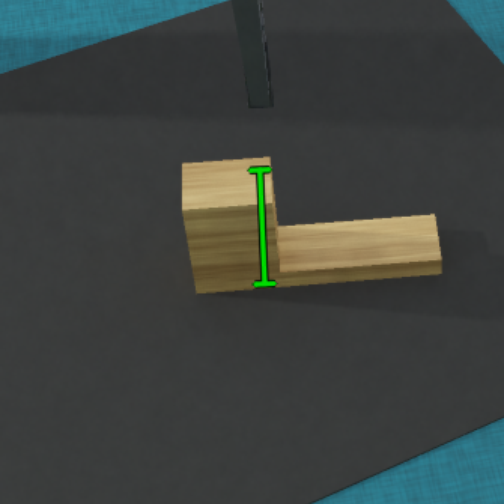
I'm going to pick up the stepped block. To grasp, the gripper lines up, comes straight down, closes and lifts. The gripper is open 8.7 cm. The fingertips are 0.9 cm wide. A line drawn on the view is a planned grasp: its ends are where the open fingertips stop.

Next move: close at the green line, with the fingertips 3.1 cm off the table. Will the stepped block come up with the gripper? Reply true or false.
true
